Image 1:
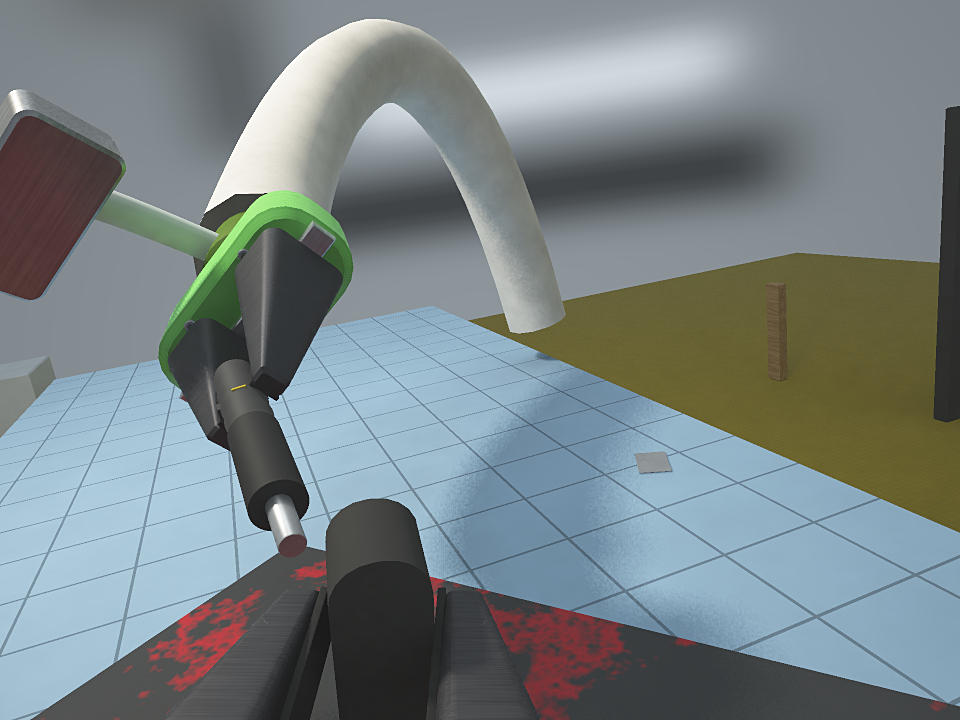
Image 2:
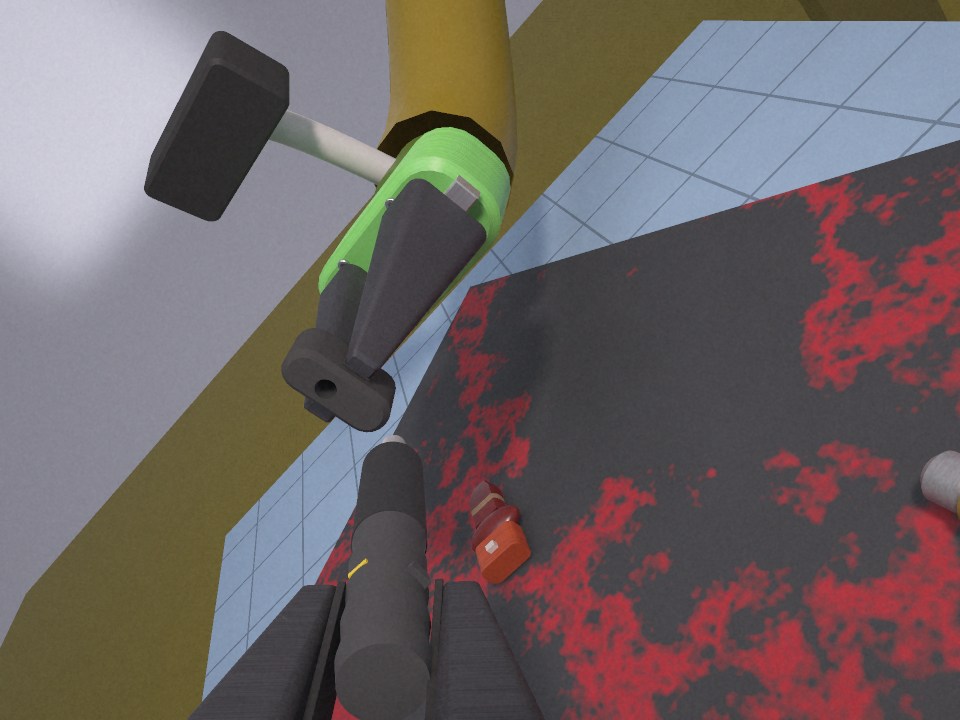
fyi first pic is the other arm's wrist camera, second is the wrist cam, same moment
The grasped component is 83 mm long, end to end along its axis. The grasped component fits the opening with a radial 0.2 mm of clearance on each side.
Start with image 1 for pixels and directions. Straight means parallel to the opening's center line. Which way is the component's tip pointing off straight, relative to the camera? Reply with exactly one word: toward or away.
away
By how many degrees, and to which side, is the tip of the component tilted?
13° to the right
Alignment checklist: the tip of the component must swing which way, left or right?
left
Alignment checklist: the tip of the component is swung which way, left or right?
right
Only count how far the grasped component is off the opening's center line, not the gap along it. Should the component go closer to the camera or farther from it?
Closer
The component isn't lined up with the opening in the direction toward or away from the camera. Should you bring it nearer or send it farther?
Nearer
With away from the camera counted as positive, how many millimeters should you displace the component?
-17.6 mm
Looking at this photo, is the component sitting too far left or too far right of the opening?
It's sitting too far left.
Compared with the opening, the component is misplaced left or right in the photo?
Left
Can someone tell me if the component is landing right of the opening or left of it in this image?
It's landing left of it.
